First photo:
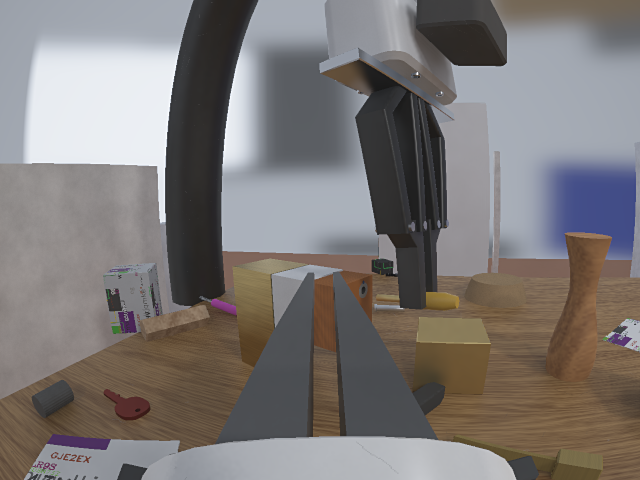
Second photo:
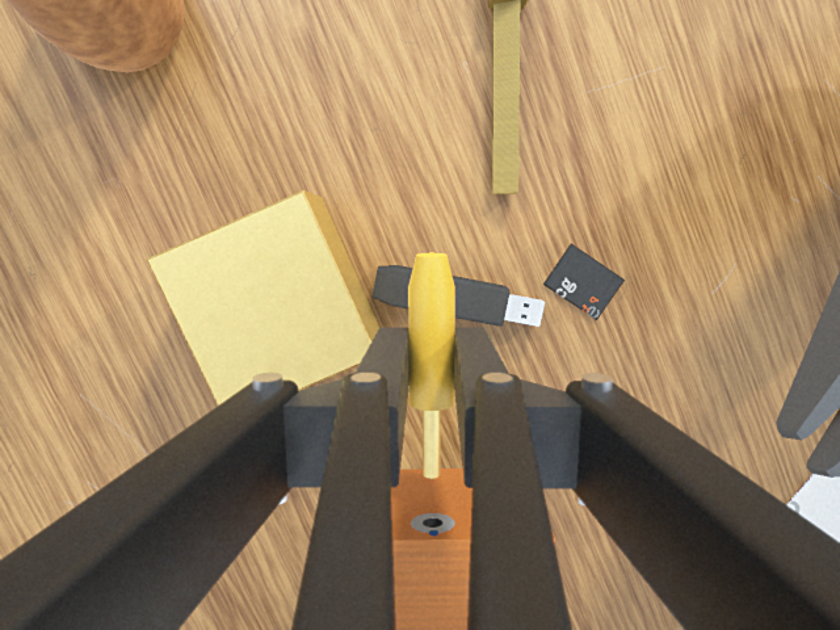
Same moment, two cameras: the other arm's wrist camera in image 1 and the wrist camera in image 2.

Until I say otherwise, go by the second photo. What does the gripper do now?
Swing the held connector's back end 6 deg to the far side, pivoting on its leading end. Move the held connector 3.0 mm to the near side. Then guide it straight in.

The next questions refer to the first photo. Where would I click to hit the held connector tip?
[376, 297]

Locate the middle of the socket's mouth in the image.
[363, 290]

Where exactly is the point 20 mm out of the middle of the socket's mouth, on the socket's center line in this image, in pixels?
[391, 295]

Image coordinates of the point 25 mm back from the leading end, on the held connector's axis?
[414, 299]

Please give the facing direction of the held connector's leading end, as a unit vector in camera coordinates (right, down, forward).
[-0.77, 0.02, 0.64]

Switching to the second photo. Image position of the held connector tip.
[431, 476]

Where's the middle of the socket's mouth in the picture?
[432, 522]

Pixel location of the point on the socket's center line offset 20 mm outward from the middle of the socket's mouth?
[432, 437]

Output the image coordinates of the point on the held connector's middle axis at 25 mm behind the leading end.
[431, 372]

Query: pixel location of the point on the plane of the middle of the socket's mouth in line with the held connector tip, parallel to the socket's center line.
[431, 516]

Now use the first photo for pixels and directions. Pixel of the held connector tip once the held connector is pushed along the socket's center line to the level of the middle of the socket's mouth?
[363, 294]
